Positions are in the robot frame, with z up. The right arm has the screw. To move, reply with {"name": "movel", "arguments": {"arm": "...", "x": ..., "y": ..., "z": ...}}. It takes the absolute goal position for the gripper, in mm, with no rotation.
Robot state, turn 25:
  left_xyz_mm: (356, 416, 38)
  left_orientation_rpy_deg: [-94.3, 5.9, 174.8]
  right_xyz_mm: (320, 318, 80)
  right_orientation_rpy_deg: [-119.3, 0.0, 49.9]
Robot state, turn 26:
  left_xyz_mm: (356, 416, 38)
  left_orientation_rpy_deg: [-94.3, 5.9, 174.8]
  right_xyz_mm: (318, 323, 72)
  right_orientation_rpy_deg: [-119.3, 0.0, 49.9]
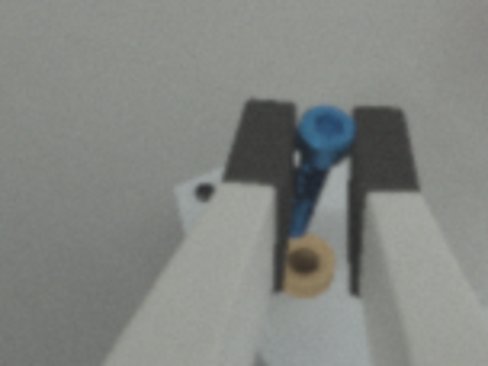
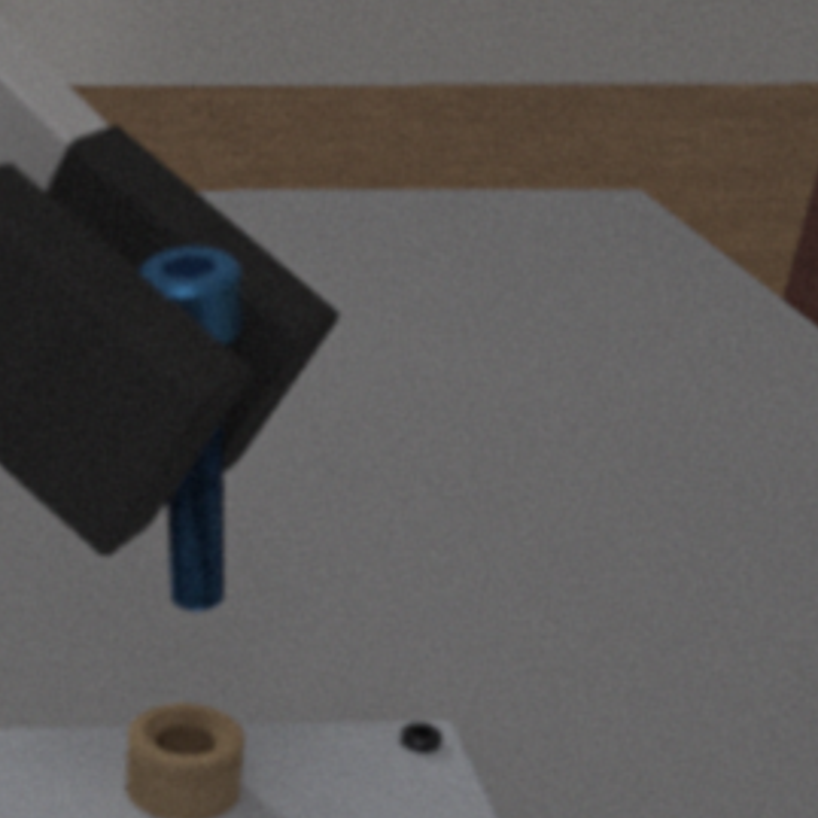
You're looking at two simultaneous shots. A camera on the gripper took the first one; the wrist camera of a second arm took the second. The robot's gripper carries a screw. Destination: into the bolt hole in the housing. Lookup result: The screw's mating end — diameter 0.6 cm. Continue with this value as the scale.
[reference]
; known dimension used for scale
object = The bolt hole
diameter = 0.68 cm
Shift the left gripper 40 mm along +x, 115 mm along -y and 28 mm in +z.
{"name": "movel", "arguments": {"arm": "left", "x": 396, "y": 301, "z": 66}}

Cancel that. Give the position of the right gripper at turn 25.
(320, 318, 80)

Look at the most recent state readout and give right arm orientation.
[-119.3, 0.0, 49.9]

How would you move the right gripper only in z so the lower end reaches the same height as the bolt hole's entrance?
{"name": "movel", "arguments": {"arm": "right", "x": 318, "y": 323, "z": 57}}
